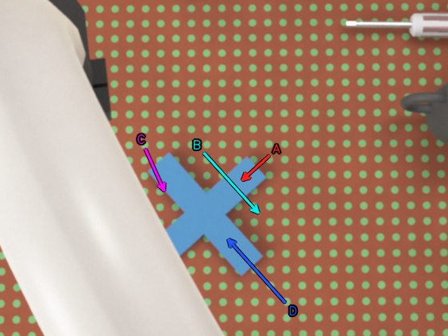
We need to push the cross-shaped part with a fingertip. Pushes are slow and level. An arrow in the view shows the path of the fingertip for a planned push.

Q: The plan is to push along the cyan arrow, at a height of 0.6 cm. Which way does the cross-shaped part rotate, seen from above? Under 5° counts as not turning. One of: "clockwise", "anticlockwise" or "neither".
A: clockwise
